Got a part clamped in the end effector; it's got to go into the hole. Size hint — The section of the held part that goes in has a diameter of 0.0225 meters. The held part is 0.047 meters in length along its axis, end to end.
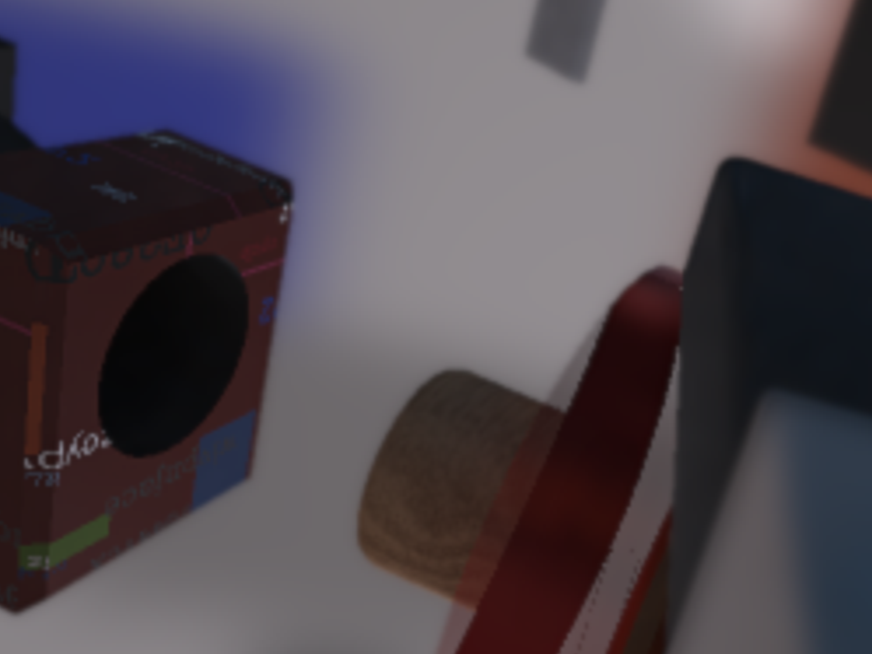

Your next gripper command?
It's lined up and straight, so slide it straight in.
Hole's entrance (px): [179, 356]
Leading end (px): [414, 464]
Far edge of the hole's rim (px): [231, 380]
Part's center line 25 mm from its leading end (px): [631, 559]
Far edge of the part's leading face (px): [445, 477]
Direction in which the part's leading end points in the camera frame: [-0.91, -0.39, 0.13]
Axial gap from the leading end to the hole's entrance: 29 mm
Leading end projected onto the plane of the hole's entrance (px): [179, 360]
